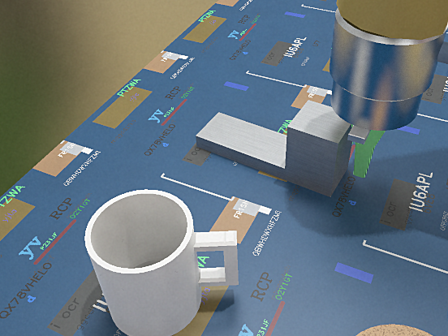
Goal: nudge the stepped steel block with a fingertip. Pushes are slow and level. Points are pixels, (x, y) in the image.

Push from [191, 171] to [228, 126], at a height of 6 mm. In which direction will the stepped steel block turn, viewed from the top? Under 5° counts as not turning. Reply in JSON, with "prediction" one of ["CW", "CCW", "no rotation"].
{"prediction": "CW"}
